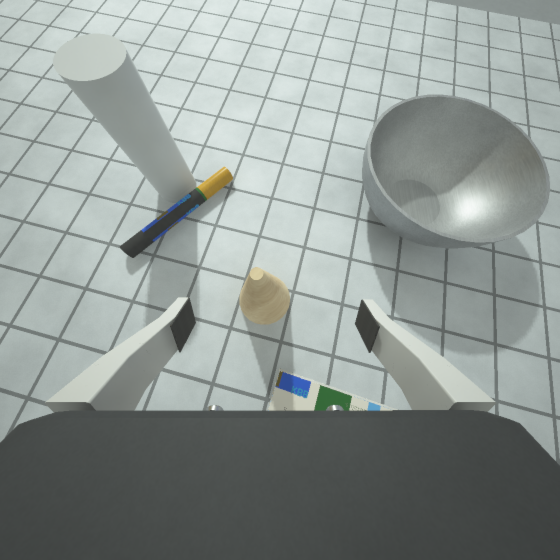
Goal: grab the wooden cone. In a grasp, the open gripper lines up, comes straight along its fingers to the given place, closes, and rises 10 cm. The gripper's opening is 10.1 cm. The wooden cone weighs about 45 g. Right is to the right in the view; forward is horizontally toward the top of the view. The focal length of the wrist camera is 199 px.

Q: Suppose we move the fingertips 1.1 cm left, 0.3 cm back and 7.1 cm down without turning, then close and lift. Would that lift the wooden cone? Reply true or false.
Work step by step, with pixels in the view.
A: Open fingertips: [210, 321] and [316, 322]
Their height above the table: 0.9 cm
Way in: clear.
The fingers overlap it by 0.6 cm from their tips.
They meet a corner or a slope.
That's too steep for friction to hold.
Answer: false

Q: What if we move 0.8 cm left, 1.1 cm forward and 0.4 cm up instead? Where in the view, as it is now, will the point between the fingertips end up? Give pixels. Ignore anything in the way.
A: [262, 292]

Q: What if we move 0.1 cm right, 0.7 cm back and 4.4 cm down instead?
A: [277, 325]

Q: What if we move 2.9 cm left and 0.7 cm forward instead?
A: [229, 300]

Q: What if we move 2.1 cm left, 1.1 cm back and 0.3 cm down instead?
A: [241, 329]
